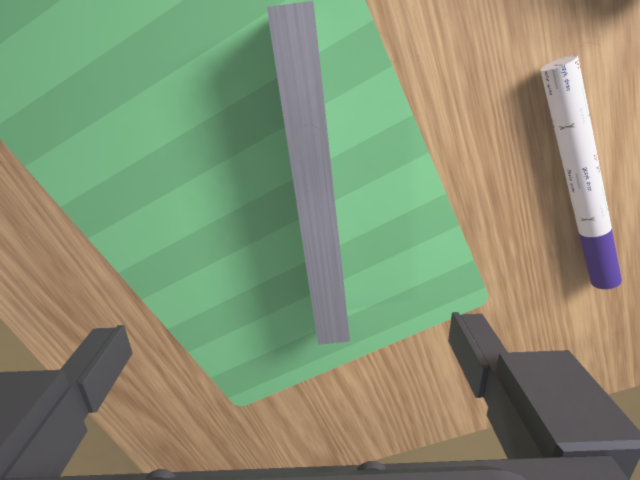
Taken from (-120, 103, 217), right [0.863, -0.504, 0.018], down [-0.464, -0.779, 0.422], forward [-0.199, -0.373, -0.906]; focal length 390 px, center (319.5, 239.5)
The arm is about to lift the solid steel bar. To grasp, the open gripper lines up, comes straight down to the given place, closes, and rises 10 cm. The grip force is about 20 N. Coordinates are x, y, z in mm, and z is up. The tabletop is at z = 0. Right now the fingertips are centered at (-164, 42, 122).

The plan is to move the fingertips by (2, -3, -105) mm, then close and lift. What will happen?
It's held firmly, and lifts cleanly.
